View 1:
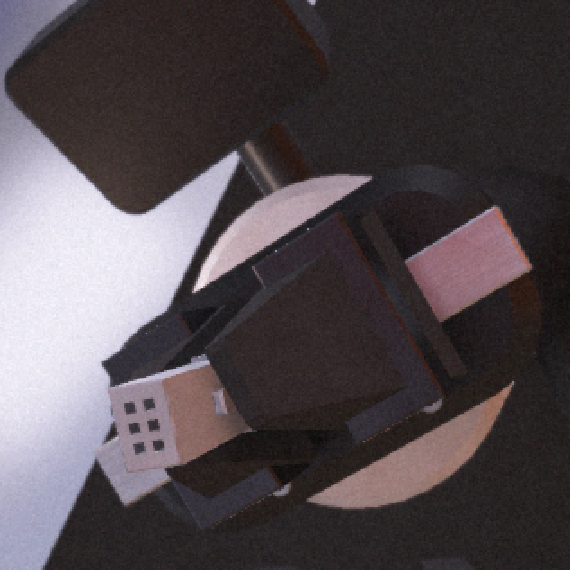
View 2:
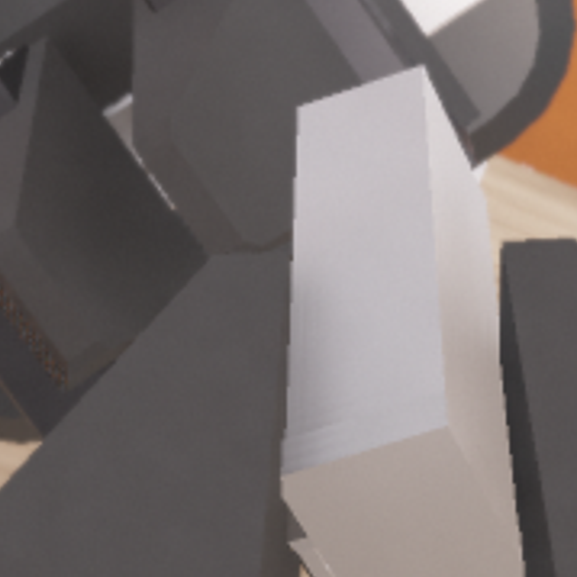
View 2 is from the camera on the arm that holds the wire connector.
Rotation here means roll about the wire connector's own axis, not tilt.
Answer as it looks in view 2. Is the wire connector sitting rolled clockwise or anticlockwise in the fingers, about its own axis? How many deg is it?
Anticlockwise, 20 deg
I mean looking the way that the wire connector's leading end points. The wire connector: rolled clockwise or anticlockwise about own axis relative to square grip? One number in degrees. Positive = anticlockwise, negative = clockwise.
20
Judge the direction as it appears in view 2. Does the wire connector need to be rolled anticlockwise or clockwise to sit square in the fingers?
Clockwise
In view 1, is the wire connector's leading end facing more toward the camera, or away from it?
Toward
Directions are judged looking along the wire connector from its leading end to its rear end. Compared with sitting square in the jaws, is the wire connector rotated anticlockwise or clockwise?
Clockwise
